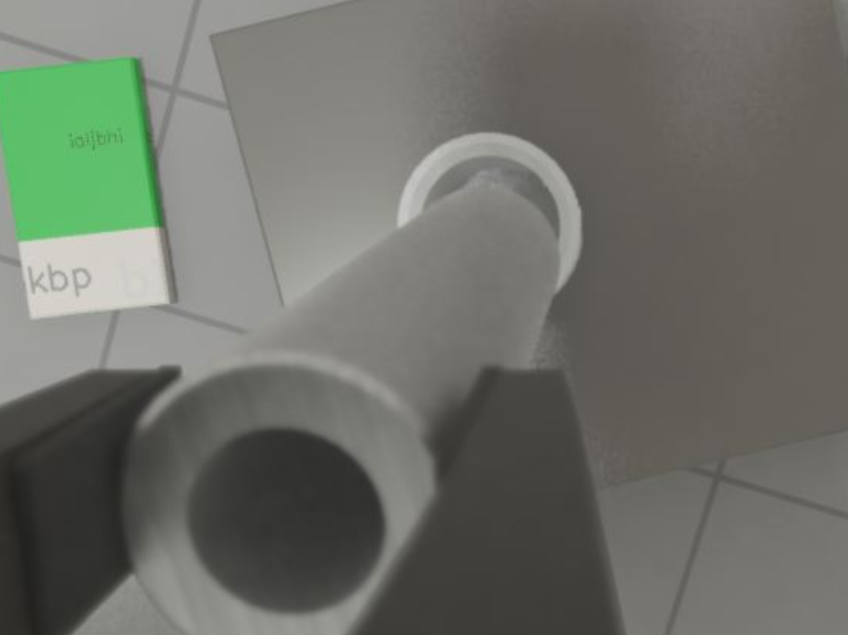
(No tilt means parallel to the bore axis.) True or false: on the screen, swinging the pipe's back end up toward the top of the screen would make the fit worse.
False
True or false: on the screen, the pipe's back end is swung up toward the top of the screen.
False
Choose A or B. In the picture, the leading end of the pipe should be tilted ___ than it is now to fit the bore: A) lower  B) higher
A
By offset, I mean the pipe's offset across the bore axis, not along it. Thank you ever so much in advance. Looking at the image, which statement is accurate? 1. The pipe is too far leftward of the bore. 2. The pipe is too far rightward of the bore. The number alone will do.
2
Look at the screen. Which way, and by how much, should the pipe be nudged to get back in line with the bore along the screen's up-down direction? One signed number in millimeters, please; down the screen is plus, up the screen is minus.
-7.1 mm
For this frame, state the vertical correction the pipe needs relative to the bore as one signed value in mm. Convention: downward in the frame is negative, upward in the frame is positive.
+7.1 mm
